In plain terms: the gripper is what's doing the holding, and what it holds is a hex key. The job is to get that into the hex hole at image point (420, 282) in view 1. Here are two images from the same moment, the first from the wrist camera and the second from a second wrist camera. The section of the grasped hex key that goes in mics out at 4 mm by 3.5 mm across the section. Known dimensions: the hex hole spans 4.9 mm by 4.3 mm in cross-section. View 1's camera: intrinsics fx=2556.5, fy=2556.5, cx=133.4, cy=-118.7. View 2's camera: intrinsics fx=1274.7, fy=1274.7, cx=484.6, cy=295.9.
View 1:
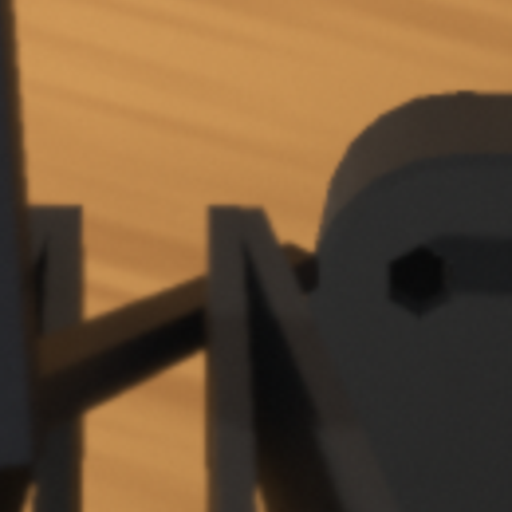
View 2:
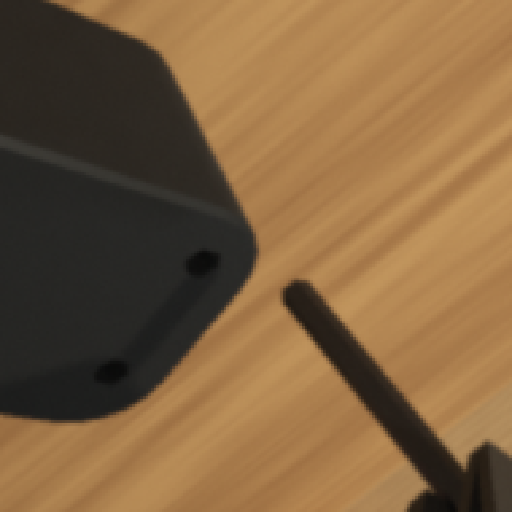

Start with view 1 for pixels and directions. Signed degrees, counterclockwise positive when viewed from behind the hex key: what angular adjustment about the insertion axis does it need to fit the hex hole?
-6

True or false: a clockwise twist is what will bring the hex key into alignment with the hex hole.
True

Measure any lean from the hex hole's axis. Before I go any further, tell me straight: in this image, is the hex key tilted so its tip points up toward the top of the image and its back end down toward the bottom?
No

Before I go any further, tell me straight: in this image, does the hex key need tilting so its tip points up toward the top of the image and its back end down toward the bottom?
Yes

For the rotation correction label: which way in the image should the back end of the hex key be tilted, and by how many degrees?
Right, 7°

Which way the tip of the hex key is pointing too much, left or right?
It points too much to the right.

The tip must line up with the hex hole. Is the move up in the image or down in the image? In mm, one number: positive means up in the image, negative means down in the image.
-2.8

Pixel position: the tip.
[292, 271]

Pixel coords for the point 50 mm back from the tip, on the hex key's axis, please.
[101, 359]

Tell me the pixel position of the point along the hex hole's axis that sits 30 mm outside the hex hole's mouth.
[420, 386]

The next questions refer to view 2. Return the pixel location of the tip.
[293, 290]

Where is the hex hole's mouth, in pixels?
[202, 264]

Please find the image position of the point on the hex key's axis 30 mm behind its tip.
[440, 469]

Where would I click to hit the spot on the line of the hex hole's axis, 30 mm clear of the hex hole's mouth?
[290, 453]

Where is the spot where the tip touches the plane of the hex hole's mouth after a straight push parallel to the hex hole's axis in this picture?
[258, 222]

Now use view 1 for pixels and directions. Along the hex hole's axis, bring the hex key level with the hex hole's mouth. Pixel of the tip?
[301, 238]

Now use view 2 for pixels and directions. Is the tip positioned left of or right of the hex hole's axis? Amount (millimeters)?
Right, 8.4 mm

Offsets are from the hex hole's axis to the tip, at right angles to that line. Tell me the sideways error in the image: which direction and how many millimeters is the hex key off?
Right, 8.4 mm

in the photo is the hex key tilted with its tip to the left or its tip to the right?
left

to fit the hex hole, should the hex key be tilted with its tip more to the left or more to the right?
right
